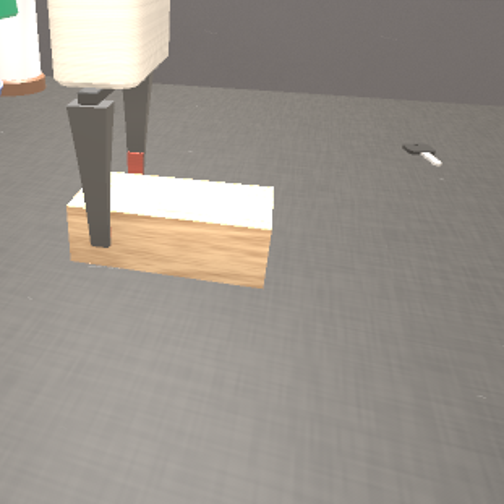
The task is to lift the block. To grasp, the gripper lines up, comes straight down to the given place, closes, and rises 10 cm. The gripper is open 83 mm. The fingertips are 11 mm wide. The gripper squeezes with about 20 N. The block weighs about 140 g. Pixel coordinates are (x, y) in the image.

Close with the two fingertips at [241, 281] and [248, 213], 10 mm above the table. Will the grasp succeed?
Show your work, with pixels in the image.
Way in: clear.
The fingers overlap it by 27 mm from their tips.
Width at the pads: 55 mm
Once gripped, the pads press on it head-on.
Weight: about 140 g
Center of mass: [172, 223], 45 mm horizontally from the middle of where it's gripped
The pads can hold that.
Answer: Yes.
